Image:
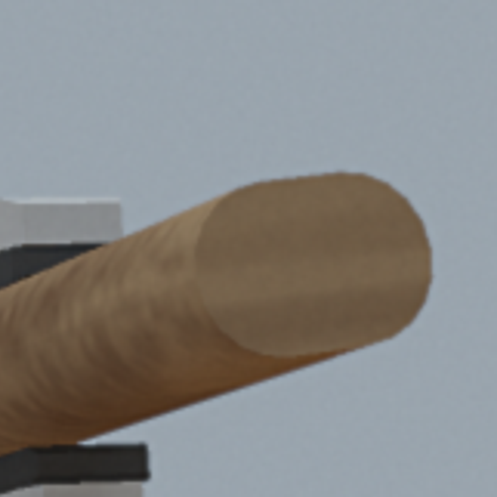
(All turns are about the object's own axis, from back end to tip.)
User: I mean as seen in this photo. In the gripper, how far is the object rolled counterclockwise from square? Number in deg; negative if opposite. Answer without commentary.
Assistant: 5
